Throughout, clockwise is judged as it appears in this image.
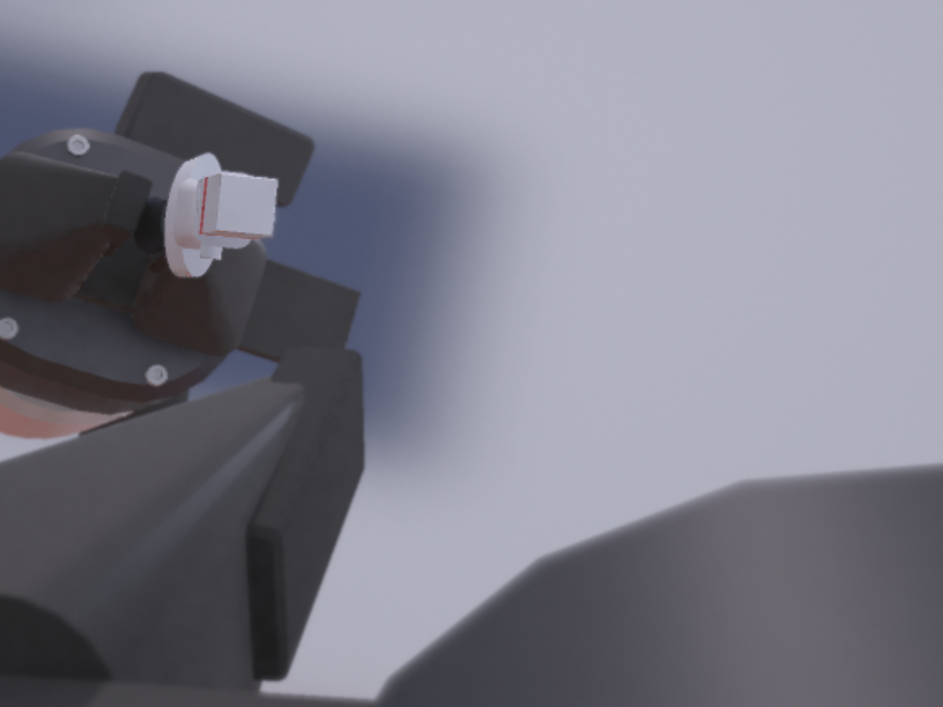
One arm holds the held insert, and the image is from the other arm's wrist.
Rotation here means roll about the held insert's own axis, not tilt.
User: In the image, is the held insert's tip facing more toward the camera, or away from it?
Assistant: Toward

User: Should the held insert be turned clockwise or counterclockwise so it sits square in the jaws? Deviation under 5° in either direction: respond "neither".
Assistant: Clockwise
